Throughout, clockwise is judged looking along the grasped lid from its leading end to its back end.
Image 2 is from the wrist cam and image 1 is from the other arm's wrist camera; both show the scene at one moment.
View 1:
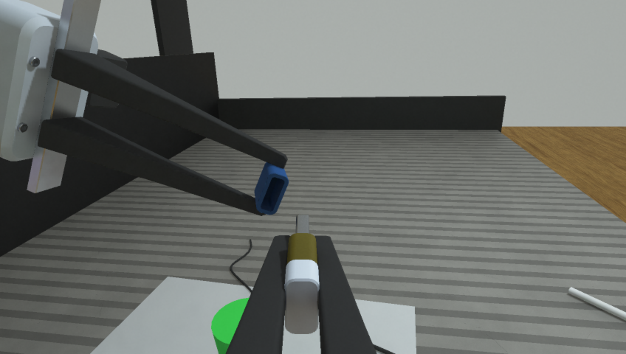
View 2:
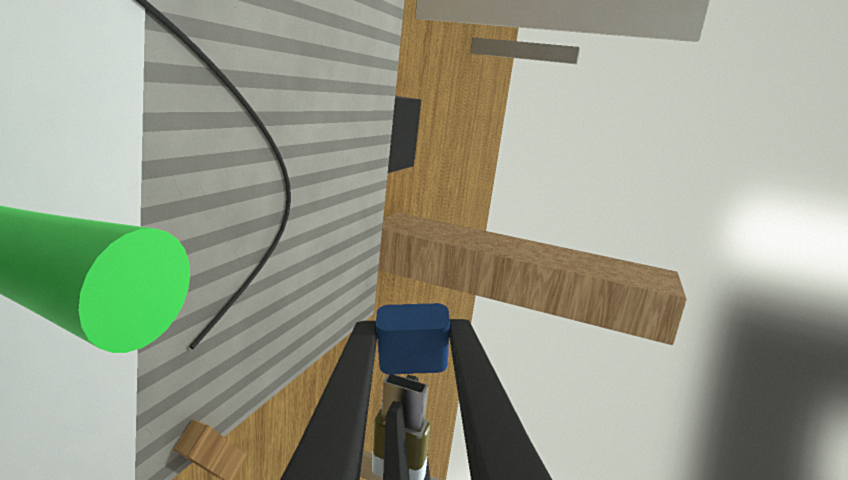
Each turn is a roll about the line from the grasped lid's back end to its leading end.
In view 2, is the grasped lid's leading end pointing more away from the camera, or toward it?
Away

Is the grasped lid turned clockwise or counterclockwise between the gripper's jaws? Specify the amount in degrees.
1.2° clockwise
